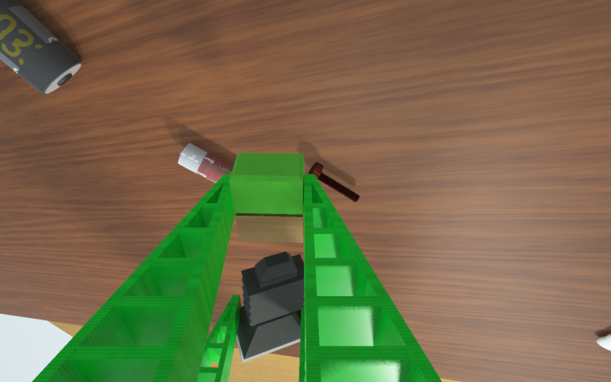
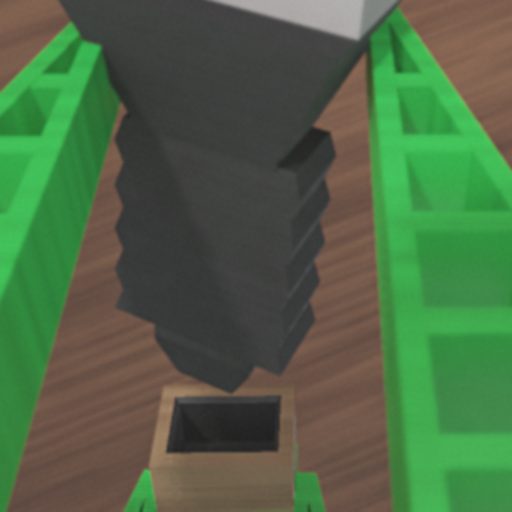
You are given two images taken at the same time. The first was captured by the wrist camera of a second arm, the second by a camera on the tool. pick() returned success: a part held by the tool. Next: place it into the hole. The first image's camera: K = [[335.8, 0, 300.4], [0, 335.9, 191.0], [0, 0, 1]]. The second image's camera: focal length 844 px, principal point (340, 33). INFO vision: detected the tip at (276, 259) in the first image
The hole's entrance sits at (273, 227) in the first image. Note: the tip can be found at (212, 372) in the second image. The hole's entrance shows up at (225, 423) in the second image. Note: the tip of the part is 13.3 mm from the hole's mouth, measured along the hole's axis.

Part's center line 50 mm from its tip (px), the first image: (271, 320)
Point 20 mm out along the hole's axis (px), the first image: (276, 267)
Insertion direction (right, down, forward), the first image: [0.00, -0.76, -0.65]
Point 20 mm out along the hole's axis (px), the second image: (215, 324)
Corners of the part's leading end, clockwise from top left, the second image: (194, 350), (246, 372), (231, 394), (178, 371)
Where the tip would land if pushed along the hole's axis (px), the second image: (219, 435)
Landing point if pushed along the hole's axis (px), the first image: (274, 231)
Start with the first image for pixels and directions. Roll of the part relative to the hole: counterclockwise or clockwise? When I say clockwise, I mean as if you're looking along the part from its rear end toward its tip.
Clockwise
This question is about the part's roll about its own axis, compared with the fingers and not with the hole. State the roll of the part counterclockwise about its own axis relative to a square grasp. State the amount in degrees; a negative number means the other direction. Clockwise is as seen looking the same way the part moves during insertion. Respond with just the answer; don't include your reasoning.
-23
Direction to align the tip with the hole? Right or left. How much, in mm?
Left, 0.4 mm
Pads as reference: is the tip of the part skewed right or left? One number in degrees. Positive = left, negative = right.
-6
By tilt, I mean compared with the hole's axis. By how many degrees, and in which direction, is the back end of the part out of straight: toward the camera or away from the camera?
7°, away from the camera
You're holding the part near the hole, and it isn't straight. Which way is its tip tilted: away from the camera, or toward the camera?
toward
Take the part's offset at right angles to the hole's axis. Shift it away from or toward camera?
Away
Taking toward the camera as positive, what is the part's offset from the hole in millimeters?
1.9 mm
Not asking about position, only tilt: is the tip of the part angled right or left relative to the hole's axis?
Right
